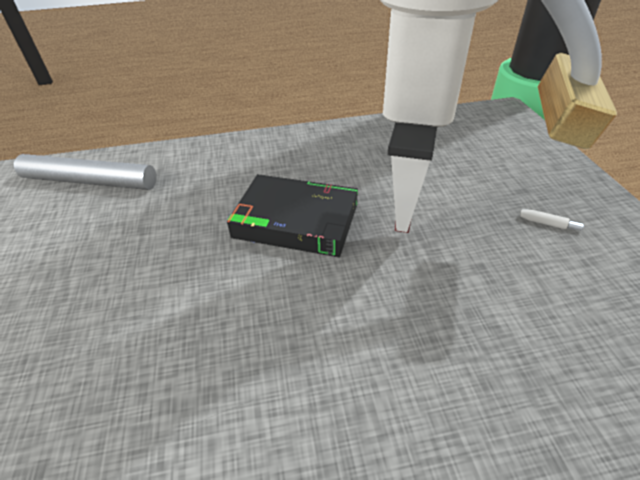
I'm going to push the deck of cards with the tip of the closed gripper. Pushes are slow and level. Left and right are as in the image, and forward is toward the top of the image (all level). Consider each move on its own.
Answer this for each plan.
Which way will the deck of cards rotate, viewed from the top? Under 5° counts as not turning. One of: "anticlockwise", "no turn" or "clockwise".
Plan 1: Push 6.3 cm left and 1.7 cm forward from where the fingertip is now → no turn
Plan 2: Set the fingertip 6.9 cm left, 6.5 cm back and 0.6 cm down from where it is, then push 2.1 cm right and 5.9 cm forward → anticlockwise
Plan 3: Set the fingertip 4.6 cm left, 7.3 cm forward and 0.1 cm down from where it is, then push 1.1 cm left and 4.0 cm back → clockwise
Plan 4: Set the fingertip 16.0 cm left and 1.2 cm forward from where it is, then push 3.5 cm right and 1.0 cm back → anticlockwise
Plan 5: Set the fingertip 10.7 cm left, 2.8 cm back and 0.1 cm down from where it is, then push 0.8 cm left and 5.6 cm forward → clockwise
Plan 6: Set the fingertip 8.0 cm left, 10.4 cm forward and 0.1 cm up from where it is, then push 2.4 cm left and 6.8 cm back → anticlockwise
